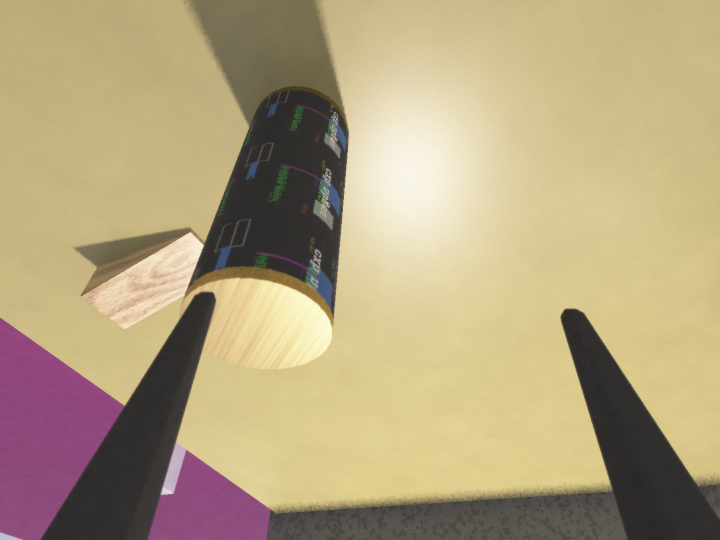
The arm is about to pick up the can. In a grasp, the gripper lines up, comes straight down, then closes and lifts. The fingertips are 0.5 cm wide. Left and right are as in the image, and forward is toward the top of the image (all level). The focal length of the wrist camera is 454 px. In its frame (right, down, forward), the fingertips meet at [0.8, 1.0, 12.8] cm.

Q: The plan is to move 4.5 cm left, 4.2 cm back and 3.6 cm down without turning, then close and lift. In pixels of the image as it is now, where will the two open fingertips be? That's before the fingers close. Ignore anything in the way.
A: [150, 293] and [391, 304]

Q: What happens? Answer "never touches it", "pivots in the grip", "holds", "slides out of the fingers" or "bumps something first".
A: holds

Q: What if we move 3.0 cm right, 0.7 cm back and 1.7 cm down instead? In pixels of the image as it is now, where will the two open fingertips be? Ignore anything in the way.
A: [329, 272] and [635, 287]

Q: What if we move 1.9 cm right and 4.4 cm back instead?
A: [297, 379] and [575, 392]

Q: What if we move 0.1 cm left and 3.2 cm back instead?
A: [234, 359] and [527, 372]

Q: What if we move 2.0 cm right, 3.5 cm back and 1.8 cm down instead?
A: [304, 322] and [571, 334]

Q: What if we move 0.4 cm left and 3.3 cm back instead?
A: [227, 361] and [519, 374]

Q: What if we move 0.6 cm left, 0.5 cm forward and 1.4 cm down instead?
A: [202, 249] and [532, 265]

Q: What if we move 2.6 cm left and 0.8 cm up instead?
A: [114, 316] and [475, 332]
